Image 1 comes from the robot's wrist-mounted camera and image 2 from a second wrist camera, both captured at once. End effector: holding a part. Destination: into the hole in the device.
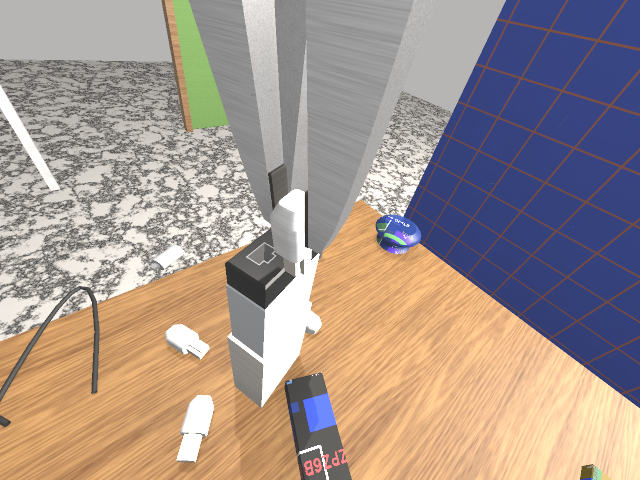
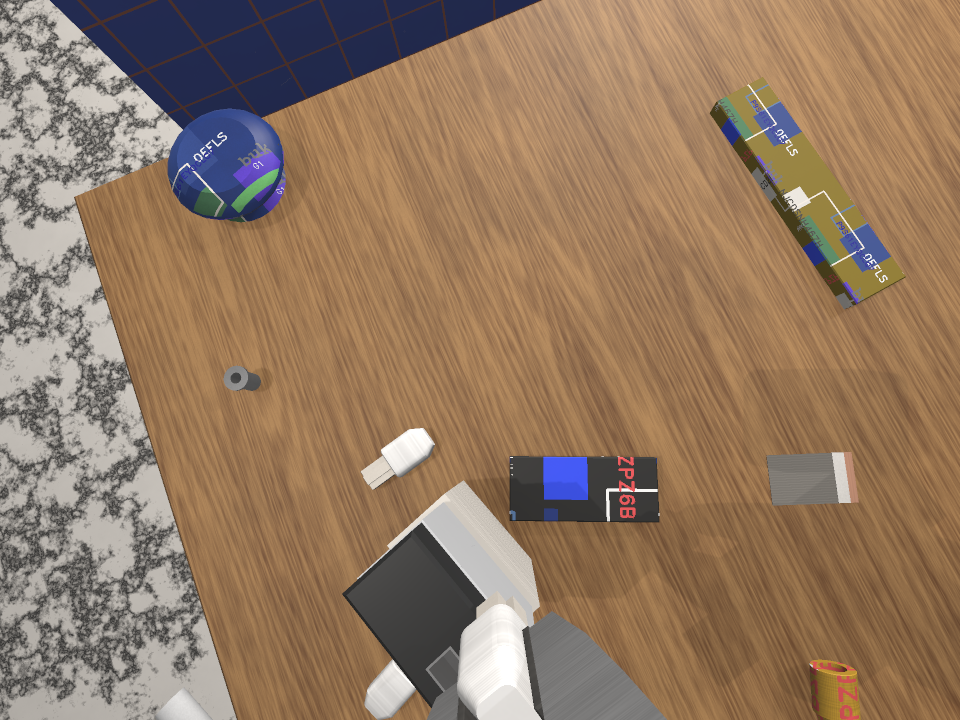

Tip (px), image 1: [298, 265]
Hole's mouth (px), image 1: [261, 253]
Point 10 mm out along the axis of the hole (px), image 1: [262, 238]
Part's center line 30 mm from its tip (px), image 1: [296, 219]
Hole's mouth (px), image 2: [455, 679]
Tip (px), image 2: [501, 617]
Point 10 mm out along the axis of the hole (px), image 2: [451, 697]
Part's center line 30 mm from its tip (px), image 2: [507, 687]
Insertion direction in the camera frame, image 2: [0.05, 0.16, 0.99]
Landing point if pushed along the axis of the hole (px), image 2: [501, 615]
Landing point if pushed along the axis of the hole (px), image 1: [297, 267]
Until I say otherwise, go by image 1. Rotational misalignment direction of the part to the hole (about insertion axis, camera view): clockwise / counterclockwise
clockwise
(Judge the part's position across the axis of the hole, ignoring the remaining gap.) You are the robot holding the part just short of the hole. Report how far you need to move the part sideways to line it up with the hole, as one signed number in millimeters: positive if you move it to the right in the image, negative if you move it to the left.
-17 mm
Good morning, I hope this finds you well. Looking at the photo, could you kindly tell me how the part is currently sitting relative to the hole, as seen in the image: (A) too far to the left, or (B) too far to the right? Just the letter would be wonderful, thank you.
B
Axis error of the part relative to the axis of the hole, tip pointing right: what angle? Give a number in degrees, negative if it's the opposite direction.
7
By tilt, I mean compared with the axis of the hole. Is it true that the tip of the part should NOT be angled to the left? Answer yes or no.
no
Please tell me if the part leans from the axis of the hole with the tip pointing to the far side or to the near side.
Far side
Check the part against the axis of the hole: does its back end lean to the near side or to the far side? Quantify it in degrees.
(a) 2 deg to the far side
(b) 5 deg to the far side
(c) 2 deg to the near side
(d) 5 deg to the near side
d
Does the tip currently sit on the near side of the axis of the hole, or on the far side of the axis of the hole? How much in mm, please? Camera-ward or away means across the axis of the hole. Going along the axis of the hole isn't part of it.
Near side, 7 mm
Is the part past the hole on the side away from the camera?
No
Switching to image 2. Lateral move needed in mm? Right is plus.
-9 mm
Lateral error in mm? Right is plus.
9 mm
